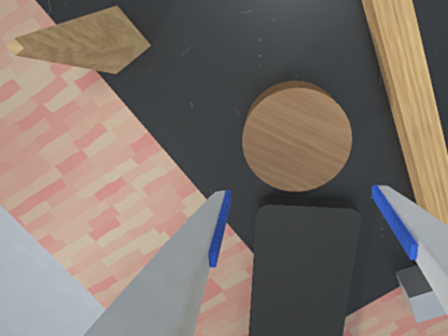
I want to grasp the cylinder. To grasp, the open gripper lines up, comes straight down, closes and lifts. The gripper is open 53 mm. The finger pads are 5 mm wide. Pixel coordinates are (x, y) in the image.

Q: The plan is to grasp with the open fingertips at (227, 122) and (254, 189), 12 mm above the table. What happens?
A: The fingers miss it, and close on air.
